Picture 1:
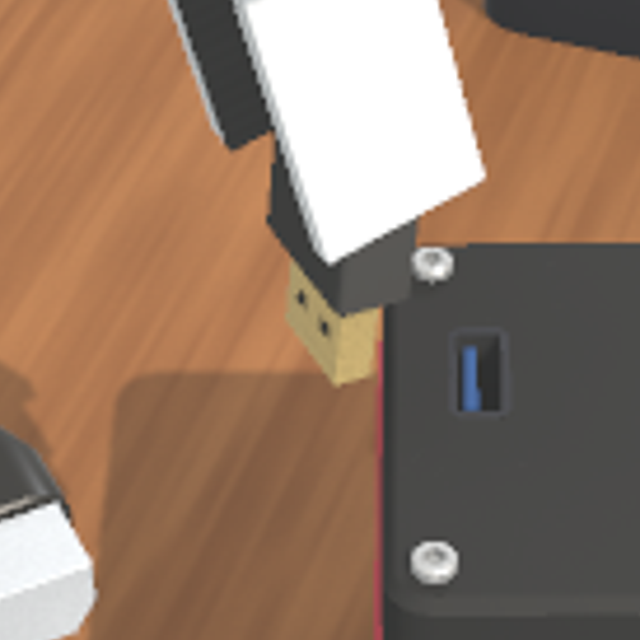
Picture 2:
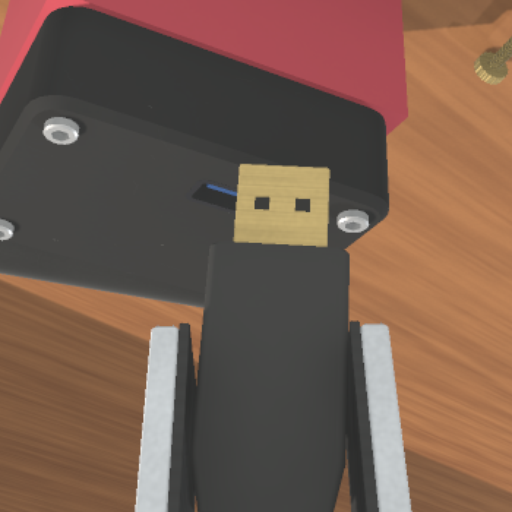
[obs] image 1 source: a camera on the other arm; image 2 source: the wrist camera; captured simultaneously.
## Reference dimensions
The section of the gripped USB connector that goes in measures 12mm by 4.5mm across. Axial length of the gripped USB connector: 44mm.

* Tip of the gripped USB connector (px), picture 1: [327, 348]
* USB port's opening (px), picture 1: [479, 372]
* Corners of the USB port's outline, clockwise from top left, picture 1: [456, 334], [500, 333], [503, 411], [457, 411]
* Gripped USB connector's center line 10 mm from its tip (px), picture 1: [335, 277]
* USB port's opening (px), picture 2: [234, 201]
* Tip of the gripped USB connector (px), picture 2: [284, 172]
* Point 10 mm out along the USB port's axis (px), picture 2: [230, 261]
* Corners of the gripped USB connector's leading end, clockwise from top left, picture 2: [239, 162], [329, 167], [328, 181], [241, 177]
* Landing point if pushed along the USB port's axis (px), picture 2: [285, 147]
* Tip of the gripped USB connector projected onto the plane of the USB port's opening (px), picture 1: [328, 375]
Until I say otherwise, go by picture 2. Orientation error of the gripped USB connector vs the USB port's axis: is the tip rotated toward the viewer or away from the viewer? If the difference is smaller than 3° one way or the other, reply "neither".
Toward
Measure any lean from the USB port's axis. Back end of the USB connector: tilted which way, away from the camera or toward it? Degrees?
Away from the camera, 7°
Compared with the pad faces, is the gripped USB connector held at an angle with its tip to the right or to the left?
Right
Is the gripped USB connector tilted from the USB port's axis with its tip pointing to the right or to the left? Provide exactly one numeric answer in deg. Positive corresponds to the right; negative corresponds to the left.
1
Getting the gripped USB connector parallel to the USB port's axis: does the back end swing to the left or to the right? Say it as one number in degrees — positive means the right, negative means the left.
1
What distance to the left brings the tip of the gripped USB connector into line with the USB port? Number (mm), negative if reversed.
7
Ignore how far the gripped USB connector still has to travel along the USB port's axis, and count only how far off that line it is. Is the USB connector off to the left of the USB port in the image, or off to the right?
It's off to the right.
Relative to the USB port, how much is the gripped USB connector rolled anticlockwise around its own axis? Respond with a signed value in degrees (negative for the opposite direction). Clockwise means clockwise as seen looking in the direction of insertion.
29
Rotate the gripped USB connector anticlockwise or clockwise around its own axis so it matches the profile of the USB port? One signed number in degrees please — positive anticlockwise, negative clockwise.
-29
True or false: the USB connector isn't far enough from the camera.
True
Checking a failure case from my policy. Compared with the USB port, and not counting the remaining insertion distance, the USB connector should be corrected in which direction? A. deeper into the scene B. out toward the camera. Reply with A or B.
A
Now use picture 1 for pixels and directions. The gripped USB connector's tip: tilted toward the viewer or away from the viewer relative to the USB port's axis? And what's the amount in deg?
Toward, 2°
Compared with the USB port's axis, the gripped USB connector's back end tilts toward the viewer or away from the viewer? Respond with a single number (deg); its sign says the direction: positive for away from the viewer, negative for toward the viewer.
2
